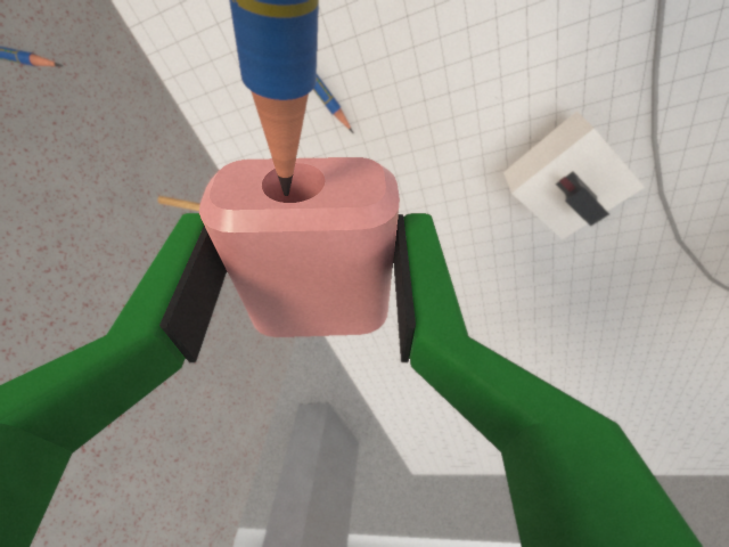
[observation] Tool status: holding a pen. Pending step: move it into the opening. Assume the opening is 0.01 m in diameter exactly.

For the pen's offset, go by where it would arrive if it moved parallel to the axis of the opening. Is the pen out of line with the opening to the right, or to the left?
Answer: left
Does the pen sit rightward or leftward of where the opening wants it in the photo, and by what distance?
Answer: Leftward, 1.5 mm
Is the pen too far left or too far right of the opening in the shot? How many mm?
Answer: Left, 1.5 mm
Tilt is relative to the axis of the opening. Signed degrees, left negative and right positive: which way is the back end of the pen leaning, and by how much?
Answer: +6°
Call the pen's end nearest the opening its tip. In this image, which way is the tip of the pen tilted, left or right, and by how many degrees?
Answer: Left, 6 degrees
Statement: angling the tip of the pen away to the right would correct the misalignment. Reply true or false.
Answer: true
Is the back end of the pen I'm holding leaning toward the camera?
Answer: Yes.
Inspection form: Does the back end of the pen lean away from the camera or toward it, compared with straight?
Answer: The back end leans 9° toward the camera.
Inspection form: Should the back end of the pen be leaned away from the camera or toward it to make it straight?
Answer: The back end should be leaned 9° away from the camera.
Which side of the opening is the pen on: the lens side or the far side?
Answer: the lens side
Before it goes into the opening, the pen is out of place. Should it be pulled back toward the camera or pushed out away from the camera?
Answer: Pushed out
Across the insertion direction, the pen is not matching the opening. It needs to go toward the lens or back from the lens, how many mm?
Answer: Back from the lens, 3.3 mm.
